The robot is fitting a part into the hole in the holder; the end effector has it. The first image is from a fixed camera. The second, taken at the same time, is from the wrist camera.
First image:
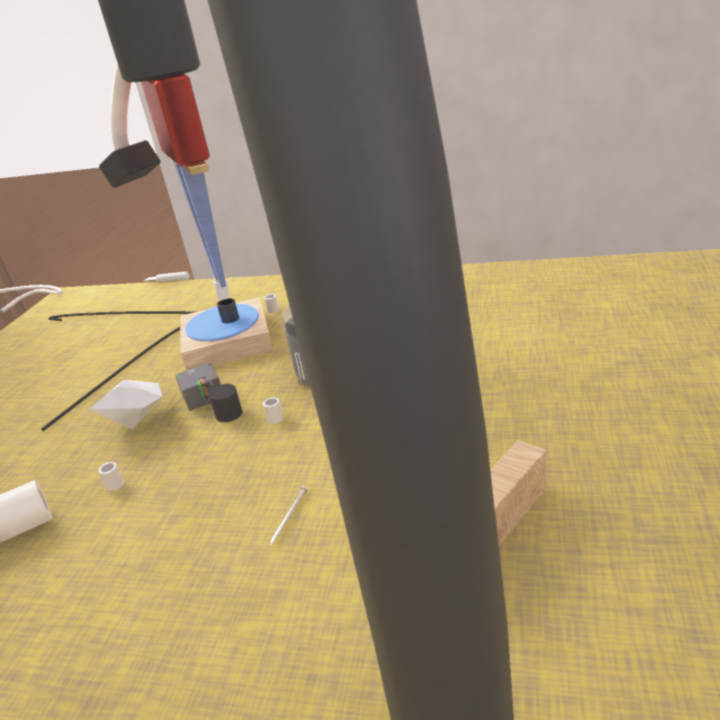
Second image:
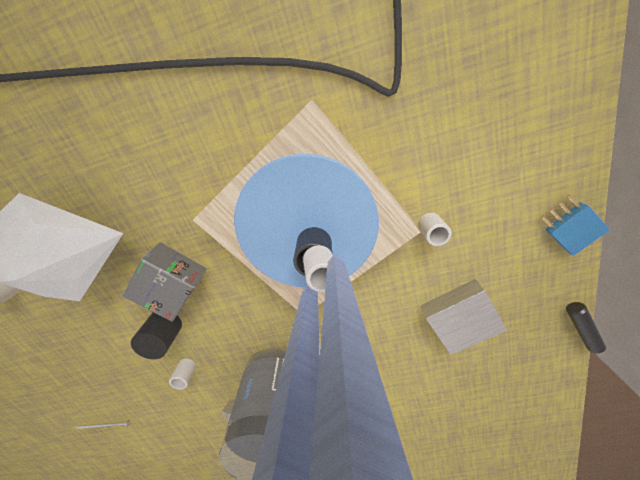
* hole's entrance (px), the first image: (225, 302)
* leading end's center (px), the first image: (223, 297)
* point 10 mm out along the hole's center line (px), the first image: (222, 292)
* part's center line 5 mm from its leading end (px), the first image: (222, 292)
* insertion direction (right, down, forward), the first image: [0.15, 0.85, 0.51]
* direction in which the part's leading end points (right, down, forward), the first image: [0.11, 0.92, 0.39]
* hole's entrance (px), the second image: (312, 261)
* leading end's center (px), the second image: (318, 259)
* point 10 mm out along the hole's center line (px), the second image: (311, 274)
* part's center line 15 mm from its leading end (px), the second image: (322, 277)
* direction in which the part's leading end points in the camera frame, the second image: [-0.12, -0.41, 0.91]
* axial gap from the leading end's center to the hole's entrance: 3.4 mm
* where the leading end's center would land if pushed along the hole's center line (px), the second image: (318, 255)
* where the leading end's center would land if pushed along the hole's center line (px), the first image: (224, 300)
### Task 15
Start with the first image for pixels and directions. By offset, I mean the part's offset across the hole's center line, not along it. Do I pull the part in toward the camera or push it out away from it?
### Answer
Pull it in toward the camera, 4.1 mm.
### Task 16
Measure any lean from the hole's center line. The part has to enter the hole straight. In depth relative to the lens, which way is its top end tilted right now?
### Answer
Away from the lens
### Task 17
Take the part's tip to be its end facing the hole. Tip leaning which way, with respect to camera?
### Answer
Toward the camera.
